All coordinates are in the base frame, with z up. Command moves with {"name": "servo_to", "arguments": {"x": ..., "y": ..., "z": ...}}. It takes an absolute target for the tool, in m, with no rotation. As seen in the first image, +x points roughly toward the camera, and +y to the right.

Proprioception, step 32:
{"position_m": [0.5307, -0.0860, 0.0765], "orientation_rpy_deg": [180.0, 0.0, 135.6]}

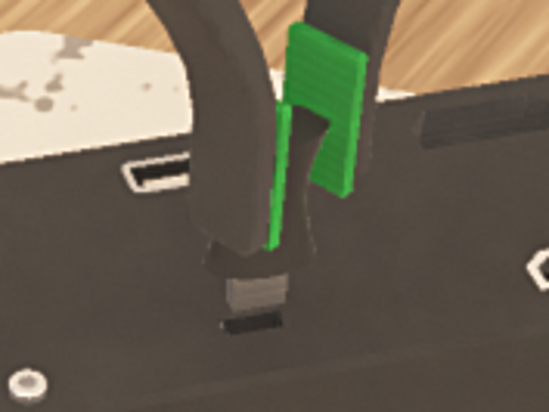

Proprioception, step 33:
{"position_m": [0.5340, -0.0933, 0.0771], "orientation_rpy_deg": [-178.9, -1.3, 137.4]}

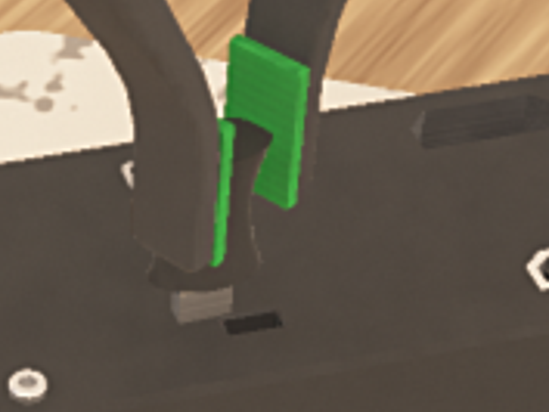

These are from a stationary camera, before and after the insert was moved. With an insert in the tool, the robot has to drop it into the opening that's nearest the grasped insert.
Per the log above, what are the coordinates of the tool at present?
[0.5340, -0.0933, 0.0771]
